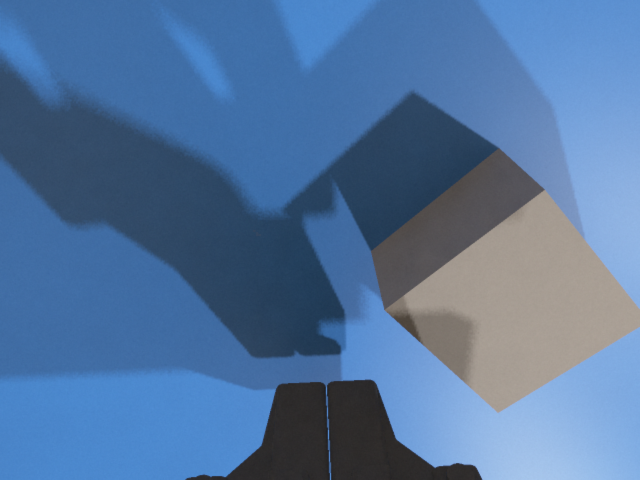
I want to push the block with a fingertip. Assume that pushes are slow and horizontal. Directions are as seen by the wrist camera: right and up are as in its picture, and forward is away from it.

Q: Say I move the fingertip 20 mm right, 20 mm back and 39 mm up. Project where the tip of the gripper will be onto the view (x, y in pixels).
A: (439, 226)

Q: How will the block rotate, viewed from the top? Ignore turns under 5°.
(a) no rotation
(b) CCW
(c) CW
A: c
